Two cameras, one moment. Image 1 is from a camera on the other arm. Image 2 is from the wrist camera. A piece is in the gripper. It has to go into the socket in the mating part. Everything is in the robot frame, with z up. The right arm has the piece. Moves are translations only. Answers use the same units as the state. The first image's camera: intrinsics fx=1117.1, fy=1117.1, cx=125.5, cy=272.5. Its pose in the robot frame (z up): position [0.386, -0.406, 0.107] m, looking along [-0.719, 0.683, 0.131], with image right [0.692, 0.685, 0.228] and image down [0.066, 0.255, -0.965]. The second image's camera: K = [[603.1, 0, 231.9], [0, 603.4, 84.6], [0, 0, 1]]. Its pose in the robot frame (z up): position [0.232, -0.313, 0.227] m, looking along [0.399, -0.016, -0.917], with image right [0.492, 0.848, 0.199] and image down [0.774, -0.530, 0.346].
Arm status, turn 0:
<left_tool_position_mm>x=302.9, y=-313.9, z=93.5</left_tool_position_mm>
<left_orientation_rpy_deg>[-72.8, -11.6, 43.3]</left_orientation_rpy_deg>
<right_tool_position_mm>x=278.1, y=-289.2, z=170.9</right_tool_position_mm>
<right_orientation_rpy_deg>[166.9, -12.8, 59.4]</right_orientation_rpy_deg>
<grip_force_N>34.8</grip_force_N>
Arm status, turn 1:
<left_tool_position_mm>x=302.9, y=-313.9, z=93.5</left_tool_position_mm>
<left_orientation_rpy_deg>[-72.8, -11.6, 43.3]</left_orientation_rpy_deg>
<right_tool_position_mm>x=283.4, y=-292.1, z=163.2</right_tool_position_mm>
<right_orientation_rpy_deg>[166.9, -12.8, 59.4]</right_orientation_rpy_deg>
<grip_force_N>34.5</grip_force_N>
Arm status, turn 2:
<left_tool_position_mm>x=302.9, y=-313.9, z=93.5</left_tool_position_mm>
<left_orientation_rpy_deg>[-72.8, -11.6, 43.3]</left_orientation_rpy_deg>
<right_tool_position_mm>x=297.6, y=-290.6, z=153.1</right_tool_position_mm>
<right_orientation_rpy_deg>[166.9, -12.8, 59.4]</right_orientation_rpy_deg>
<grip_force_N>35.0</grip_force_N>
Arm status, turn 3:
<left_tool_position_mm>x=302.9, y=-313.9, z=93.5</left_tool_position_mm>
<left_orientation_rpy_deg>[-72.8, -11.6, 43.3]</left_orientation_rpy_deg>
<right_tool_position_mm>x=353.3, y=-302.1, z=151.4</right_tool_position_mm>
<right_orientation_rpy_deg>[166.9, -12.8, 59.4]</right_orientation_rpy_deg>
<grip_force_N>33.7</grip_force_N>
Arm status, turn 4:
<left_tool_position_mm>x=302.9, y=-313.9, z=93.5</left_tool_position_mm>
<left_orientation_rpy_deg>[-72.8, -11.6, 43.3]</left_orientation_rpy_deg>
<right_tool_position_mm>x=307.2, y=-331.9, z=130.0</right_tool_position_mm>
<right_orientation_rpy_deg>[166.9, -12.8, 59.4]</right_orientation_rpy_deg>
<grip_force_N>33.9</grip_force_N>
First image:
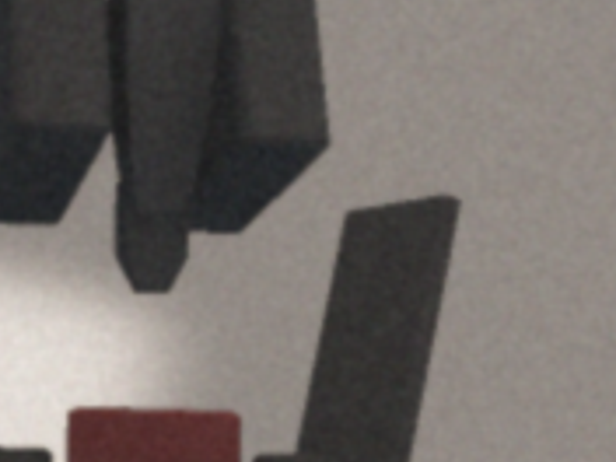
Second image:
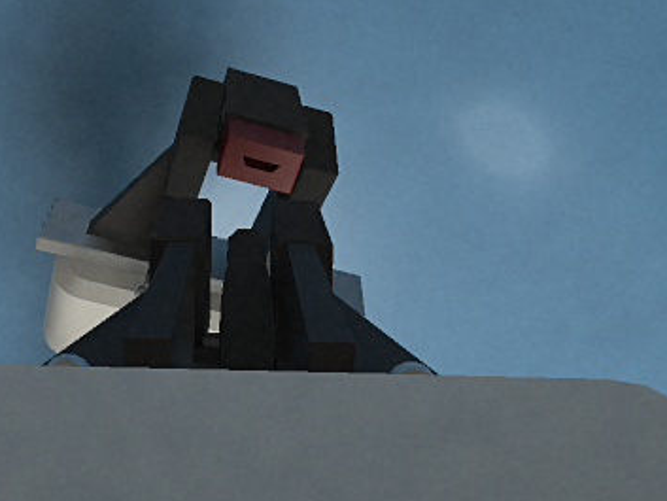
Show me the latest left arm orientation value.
[-72.8, -11.6, 43.3]
